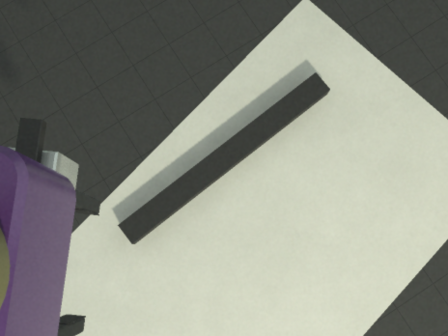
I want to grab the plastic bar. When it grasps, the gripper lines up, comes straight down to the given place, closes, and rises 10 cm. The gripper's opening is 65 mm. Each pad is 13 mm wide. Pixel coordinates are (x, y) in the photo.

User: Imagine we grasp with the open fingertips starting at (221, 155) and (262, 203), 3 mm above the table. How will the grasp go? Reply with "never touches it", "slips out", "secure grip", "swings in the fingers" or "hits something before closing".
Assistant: hits something before closing
